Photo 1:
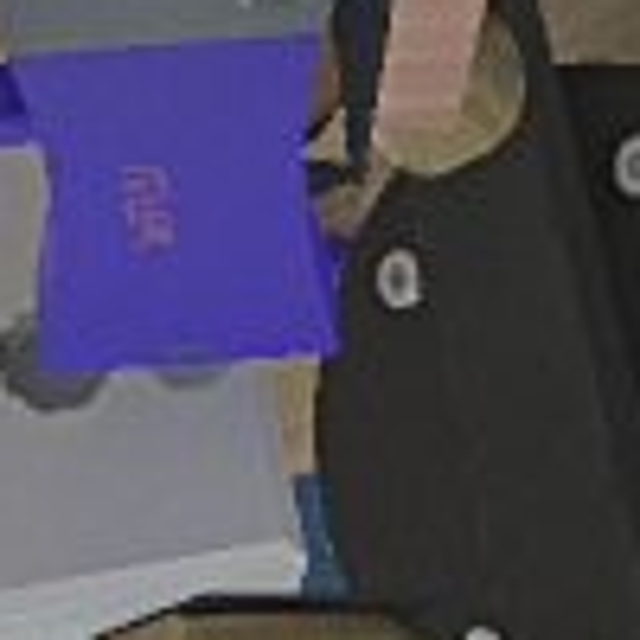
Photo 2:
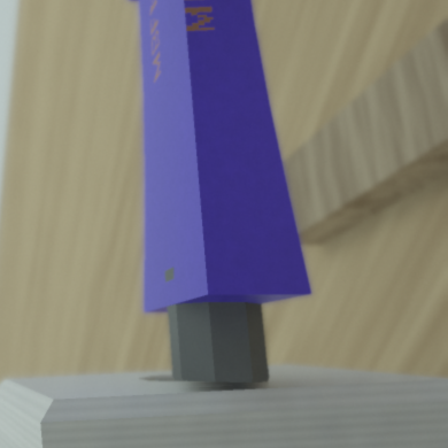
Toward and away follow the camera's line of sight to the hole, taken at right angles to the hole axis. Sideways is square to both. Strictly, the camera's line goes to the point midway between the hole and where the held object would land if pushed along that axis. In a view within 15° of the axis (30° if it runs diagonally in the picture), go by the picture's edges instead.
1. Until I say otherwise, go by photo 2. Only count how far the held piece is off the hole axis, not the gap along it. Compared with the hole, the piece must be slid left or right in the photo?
Left
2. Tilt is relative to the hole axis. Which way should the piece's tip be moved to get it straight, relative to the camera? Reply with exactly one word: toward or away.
away
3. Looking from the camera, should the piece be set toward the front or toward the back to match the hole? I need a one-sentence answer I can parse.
It should be set toward the back.
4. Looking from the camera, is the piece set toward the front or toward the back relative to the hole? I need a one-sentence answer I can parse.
It is set toward the front.
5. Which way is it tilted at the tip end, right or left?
left
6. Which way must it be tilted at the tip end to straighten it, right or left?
right
